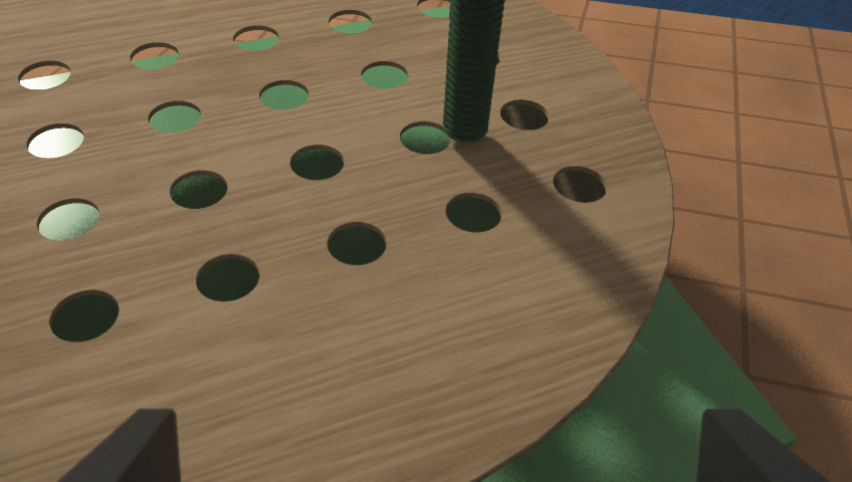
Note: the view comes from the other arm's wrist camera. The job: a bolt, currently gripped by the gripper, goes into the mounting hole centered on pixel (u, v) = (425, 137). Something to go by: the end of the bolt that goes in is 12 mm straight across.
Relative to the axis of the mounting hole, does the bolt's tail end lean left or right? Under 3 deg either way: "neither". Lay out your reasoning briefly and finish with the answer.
Leading end at [465, 127]
30 mm back along its center line: [474, 33]
If it were straight, that would be at [477, 24]
The difference has a component of 2.3 px left
At about 4.41 px/mm, that's 2.3 / 4.41 = 0.5 mm
Its tail end leans asin(0.5 / 30) = 1° that way, so its leading end points right
Answer: neither
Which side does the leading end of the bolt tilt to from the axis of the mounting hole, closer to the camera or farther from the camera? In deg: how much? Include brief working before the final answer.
If it were straight, the bolt would be seen about 52° from end-on
It's seen about 45° from end-on
Its tail end leans 52 - 45 = 7° closer to the camera, so its leading end points farther from the camera
Answer: farther, 7 deg
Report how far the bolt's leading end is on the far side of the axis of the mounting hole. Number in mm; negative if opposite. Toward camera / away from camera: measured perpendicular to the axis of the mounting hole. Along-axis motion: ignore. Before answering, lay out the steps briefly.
Leading end at [465, 127], mounting hole at [425, 137]
Gap along the axis ≈ 2.7 mm
Pushed straight in, it lands at [464, 135]
Its miss has a component of 5.3 px farther from the camera
Scale that way ≈ 2.47 px/mm
Offset = 5.3 / 2.47 = 2.1 mm
Answer: 2.1
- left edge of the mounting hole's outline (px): [399, 134]
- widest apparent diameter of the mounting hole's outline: 51 px
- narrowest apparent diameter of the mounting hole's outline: 33 px
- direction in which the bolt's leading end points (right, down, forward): [-0.03, 0.60, 0.80]
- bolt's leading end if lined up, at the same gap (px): [426, 129]
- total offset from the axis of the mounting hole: 10.1 mm
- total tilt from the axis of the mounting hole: 7 deg
